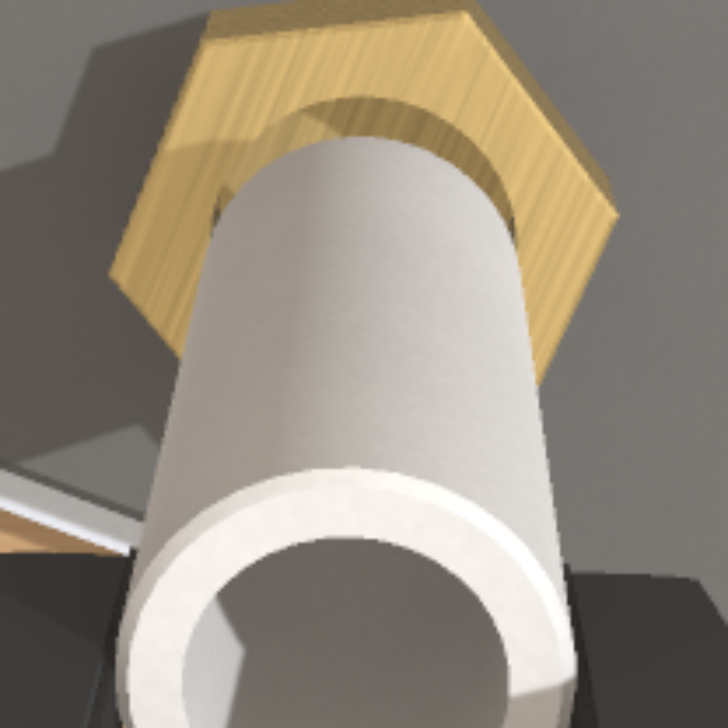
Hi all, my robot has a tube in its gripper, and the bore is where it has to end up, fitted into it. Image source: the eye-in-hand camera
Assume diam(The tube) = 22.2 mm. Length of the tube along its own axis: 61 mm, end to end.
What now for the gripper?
It's lined up and straight, so push it straight in.
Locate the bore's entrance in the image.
(364, 247)
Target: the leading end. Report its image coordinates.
(362, 292)
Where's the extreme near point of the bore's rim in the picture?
(370, 96)
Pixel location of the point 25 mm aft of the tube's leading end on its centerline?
(357, 419)
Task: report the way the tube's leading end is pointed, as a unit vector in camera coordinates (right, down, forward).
[-0.06, -0.39, 0.92]
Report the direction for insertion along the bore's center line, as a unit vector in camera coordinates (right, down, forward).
[-0.06, -0.39, 0.92]
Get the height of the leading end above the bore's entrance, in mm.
10.8
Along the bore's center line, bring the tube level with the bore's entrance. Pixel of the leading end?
(363, 247)
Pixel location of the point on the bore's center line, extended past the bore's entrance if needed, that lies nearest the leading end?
(362, 292)
